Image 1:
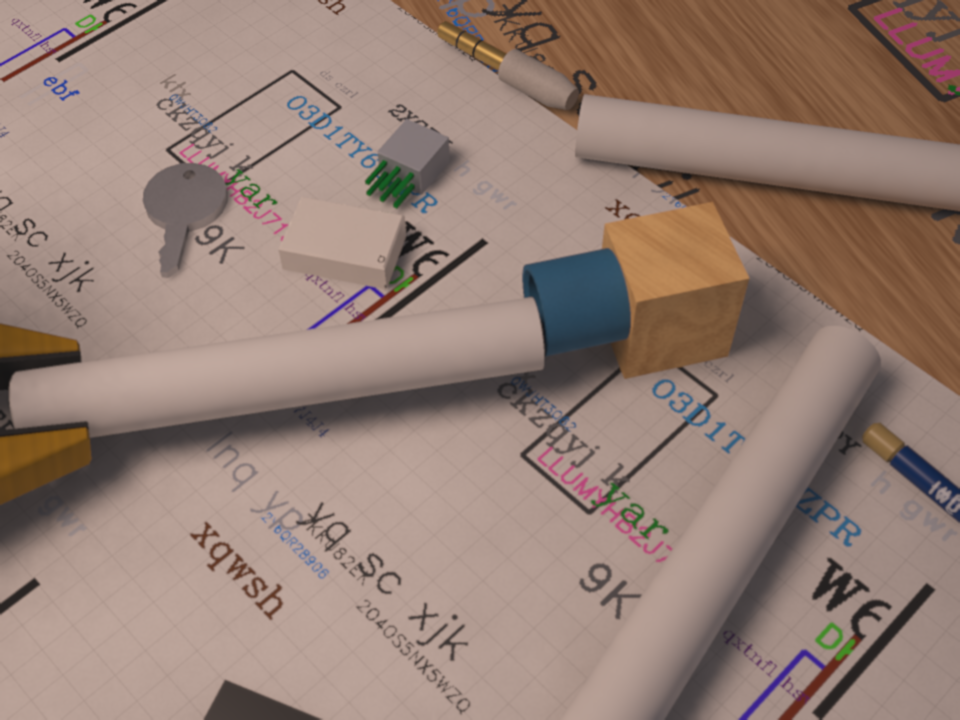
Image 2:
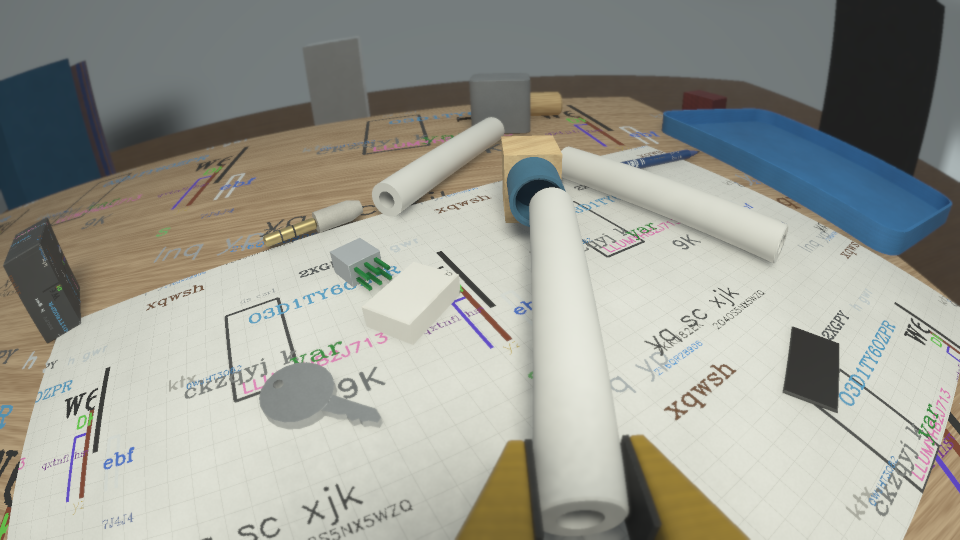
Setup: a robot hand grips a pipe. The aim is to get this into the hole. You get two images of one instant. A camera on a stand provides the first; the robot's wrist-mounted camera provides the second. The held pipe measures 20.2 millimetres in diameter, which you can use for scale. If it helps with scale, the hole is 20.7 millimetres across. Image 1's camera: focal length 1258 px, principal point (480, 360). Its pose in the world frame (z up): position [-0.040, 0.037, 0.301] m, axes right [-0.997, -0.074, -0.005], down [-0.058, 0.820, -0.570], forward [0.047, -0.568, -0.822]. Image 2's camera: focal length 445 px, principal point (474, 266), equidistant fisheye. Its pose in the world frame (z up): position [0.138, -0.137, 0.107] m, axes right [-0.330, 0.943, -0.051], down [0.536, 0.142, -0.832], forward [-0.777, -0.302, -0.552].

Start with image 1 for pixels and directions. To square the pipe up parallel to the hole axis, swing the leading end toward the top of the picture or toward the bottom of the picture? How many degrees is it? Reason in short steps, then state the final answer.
Leading end at (536, 333)
50 mm back along its center line: (356, 360)
If it were straight, that would be at (358, 370)
The difference has a component of 11.1 px toward the top of the picture
At about 3.69 px/mm, that's 11.1 / 3.69 = 3.0 mm
Its rear end leans asin(3.0 / 50) = 3° that way, so its leading end points toward the bottom of the picture
Final answer: up, 3°

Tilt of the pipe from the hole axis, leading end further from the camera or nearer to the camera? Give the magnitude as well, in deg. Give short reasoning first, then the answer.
If it were straight, the pipe would be seen about 79° from end-on
It's seen about 82° from end-on
Its rear end leans 82 - 79 = 3° further from the camera, so its leading end points nearer to the camera
Final answer: nearer, 3°
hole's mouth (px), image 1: (534, 310)
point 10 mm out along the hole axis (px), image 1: (499, 318)
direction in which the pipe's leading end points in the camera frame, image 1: [0.99, -0.15, 0.09]
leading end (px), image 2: (551, 208)
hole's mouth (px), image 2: (538, 202)
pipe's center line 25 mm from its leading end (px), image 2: (555, 236)
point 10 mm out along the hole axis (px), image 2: (541, 212)
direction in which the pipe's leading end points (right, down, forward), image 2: [0.09, -0.56, 0.82]
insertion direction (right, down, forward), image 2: [0.01, -0.55, 0.83]
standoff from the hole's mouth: 0.9 mm
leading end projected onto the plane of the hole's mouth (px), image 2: (551, 207)
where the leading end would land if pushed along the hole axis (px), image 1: (540, 332)

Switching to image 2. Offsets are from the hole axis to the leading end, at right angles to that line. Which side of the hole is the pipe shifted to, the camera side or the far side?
The far side, 4.1 mm.

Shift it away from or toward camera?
Toward
